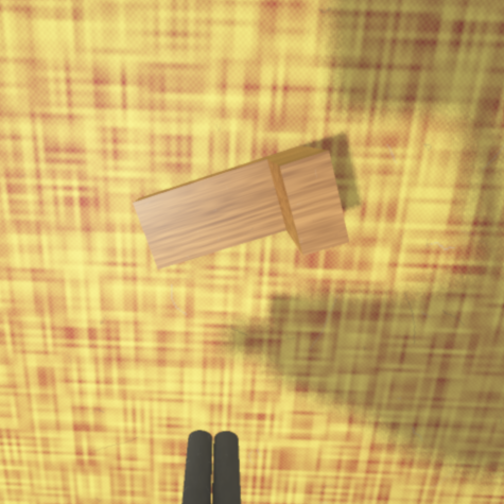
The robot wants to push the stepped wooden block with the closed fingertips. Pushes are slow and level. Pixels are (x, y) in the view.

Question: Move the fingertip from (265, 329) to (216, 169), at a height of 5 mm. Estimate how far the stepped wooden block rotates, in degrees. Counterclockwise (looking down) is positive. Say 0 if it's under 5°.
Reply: -56
